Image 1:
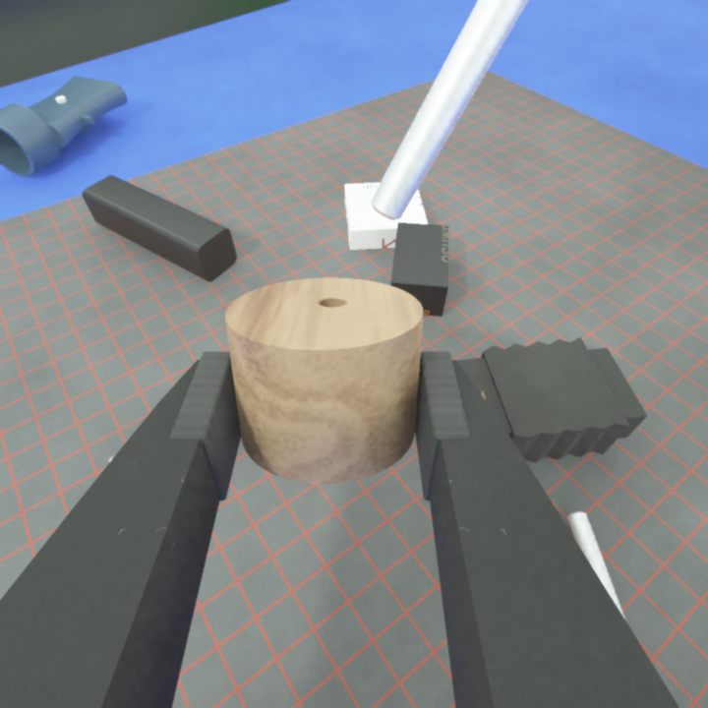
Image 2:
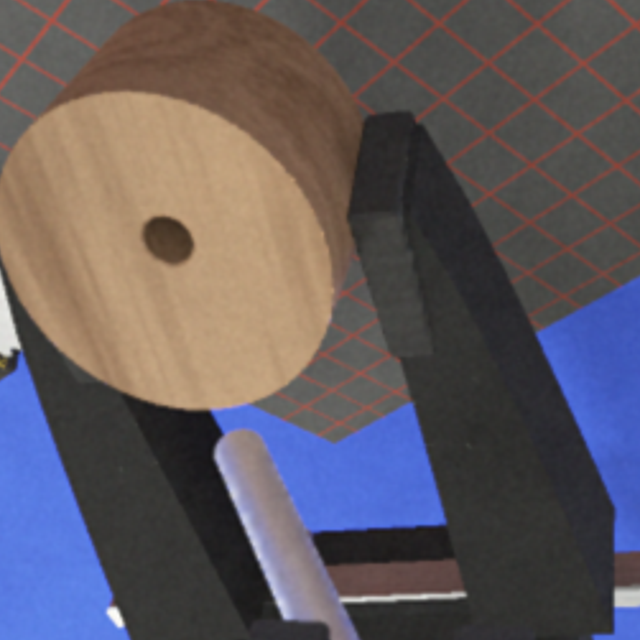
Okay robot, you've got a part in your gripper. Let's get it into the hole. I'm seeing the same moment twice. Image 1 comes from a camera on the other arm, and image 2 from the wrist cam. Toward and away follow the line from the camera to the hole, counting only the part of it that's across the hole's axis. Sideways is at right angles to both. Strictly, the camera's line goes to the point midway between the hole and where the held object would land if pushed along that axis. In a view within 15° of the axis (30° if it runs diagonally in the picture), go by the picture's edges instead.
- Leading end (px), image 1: [383, 213]
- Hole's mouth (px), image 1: [332, 301]
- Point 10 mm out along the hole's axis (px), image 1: [331, 250]
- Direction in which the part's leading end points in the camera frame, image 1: [-0.47, 0.74, 0.49]
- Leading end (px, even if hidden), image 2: [238, 446]
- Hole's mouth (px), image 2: [167, 241]
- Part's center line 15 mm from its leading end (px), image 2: [280, 538]
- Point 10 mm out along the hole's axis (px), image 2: [139, 288]
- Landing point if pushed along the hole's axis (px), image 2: [279, 347]
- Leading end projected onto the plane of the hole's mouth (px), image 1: [380, 329]
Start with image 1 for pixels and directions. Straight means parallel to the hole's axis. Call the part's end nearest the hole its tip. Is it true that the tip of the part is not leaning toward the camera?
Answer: Yes
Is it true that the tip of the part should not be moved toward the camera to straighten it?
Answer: No
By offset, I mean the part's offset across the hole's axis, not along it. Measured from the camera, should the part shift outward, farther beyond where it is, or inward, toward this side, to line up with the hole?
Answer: Outward
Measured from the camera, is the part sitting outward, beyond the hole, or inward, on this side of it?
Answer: Inward
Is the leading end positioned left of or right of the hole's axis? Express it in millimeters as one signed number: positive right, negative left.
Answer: +8.7
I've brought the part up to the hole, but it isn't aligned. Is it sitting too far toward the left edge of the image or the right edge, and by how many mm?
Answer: The right edge, 8.7 mm
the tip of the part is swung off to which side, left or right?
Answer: left
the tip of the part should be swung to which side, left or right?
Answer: right
